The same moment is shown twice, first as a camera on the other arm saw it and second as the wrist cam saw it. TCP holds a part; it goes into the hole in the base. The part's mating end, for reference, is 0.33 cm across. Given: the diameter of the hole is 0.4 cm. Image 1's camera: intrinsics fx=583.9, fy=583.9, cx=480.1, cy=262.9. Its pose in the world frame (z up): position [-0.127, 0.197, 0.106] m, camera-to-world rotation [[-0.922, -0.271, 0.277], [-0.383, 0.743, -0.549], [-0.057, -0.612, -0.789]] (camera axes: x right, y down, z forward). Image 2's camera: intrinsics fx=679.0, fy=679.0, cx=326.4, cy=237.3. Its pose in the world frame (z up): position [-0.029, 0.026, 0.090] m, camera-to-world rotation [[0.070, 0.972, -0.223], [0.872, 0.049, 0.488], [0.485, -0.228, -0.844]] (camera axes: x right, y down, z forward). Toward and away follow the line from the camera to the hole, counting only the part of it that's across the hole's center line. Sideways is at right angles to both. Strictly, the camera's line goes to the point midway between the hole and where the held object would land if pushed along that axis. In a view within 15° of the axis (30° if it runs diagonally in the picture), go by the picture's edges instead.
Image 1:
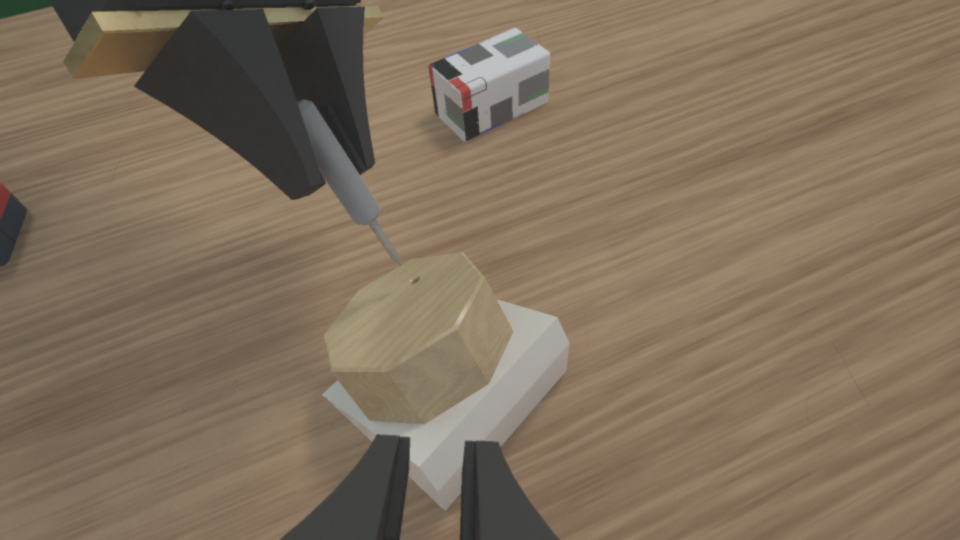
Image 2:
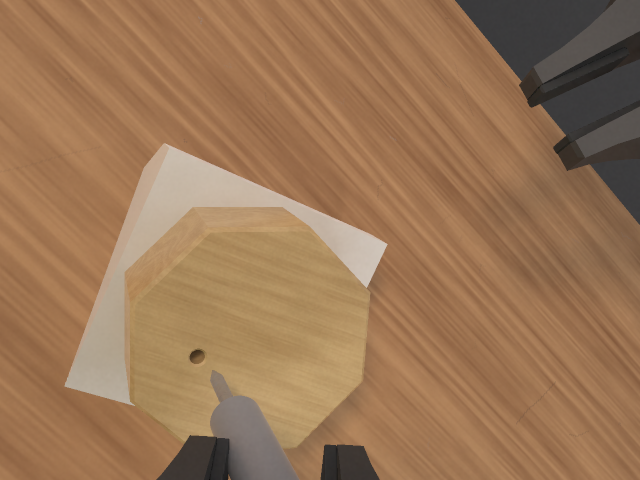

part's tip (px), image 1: (401, 265)
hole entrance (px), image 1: (414, 280)
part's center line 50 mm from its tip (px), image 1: (329, 157)
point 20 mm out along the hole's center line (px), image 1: (390, 240)
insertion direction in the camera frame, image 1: [0.41, 0.78, 0.48]
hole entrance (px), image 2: (197, 357)
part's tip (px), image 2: (212, 370)
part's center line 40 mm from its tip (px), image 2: (254, 458)
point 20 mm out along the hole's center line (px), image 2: (210, 391)
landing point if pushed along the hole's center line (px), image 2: (206, 355)
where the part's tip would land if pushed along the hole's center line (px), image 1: (412, 284)
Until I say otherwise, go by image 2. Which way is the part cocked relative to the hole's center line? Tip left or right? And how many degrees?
left, 1°
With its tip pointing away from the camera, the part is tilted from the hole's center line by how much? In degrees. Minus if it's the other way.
-2
